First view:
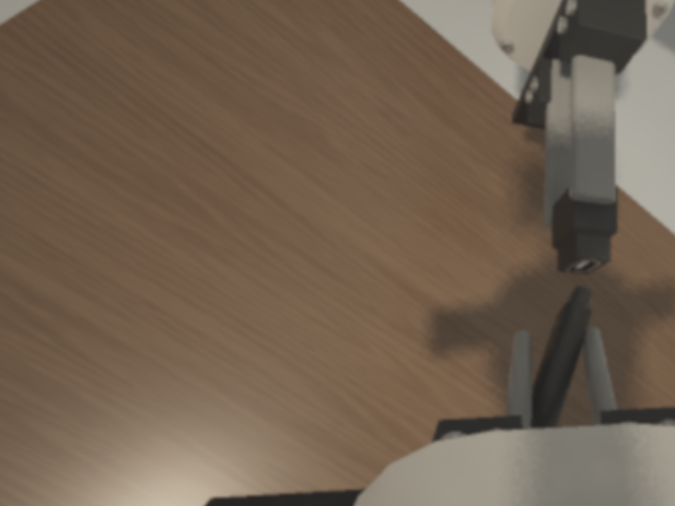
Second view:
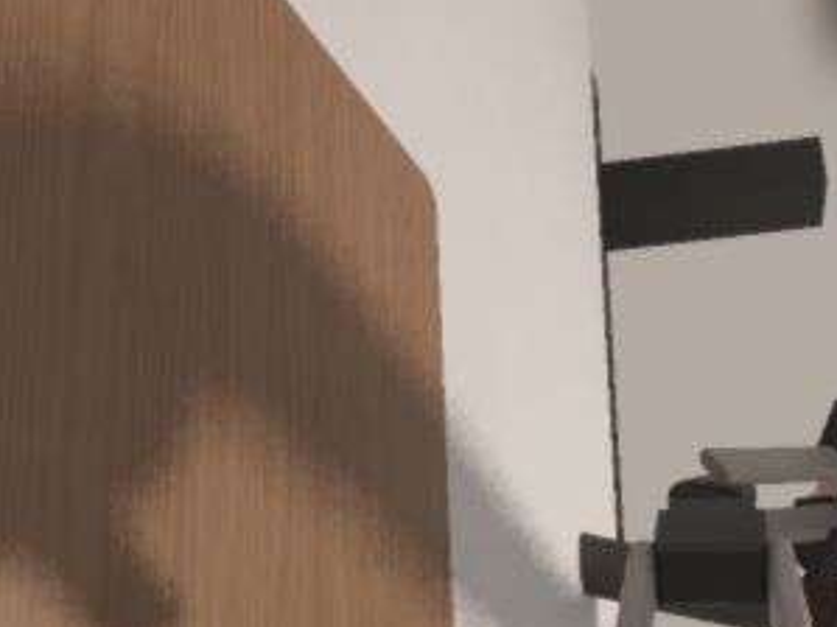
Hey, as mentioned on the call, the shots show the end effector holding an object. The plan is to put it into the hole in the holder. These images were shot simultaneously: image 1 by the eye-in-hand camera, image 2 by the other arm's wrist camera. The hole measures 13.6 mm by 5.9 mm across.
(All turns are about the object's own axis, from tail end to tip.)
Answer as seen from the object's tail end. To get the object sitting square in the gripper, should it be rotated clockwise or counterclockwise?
Counterclockwise
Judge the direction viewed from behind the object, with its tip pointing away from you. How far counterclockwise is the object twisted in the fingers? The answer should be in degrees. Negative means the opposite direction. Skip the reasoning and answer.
-14.3
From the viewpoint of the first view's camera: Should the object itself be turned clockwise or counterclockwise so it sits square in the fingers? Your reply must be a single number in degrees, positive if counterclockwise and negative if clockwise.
+14.3
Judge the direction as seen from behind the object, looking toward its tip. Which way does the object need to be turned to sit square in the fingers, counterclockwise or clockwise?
Counterclockwise
